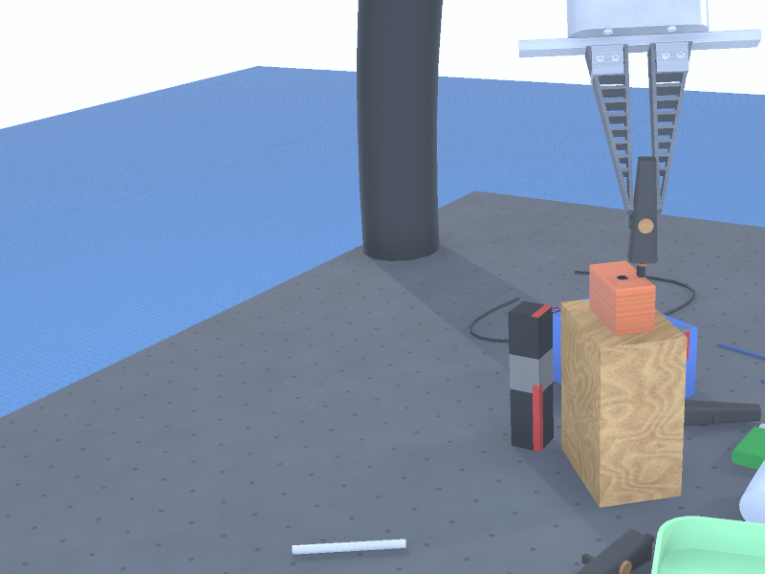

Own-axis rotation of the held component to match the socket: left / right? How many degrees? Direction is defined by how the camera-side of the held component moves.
Hard to tell from this view: probably between 5.0 degrees right and 49.0 degrees right. I'd look again from closer, or from another side.

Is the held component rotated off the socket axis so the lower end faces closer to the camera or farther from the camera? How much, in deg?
0.6 degrees farther

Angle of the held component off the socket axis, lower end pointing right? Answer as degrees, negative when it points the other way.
-1.3
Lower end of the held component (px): [641, 276]
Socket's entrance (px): [623, 277]
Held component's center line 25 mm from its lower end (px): [643, 233]
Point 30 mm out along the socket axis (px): [623, 225]
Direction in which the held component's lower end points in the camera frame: [0.04, 0.93, 0.36]

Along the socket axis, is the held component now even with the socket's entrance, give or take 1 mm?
Yes
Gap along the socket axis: 0.2 mm
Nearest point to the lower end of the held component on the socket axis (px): [623, 277]
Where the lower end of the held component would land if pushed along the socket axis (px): [641, 276]
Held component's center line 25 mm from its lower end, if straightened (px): [642, 232]
